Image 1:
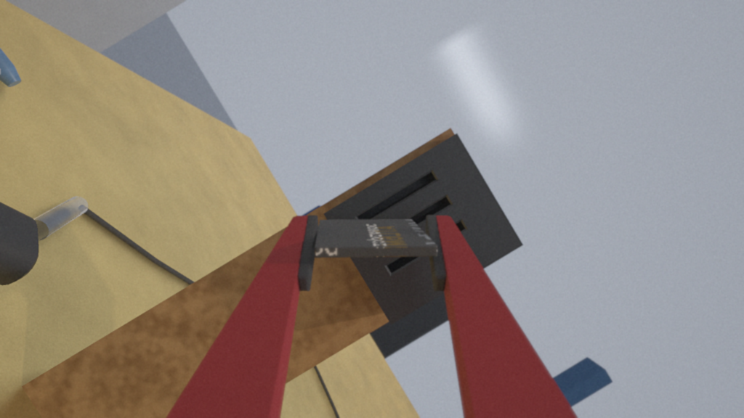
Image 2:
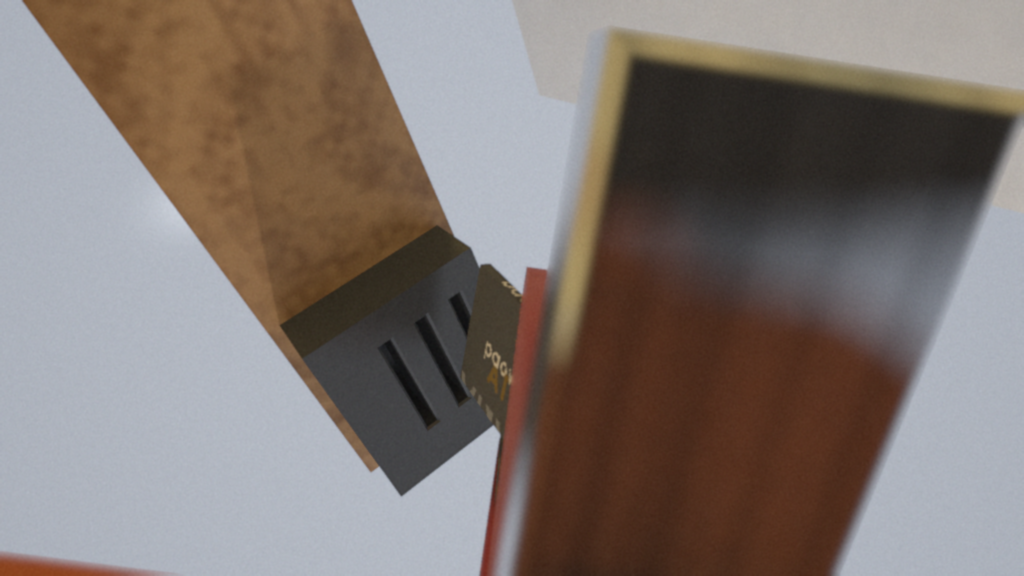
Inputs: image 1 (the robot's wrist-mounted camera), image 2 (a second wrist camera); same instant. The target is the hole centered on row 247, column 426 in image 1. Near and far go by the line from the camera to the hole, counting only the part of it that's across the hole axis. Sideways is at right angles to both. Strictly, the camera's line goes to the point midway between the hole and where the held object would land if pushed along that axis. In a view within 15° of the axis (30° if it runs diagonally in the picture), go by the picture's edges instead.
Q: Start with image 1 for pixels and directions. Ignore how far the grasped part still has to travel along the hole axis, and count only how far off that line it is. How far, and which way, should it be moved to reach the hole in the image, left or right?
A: 17 mm right
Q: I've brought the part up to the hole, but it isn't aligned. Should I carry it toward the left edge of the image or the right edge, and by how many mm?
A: The right edge, 17 mm
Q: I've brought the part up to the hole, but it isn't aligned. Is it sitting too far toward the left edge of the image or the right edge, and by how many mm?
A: The left edge, 17 mm
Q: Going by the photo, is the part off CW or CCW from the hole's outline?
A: It's off 31.1° CW.
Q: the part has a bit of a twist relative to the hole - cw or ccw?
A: cw
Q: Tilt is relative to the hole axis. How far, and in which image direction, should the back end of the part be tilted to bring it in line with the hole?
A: 3.4° to the left
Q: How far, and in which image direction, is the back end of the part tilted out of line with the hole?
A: 3.4° to the right
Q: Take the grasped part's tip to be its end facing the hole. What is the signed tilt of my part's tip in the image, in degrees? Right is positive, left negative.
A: -3.4°
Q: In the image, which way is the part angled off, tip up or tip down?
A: Tip up
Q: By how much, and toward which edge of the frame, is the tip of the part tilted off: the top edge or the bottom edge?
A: 6.6° toward the top edge
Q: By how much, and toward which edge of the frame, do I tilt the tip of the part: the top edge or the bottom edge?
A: 6.6° toward the bottom edge
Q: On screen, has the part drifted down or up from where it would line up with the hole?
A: Up
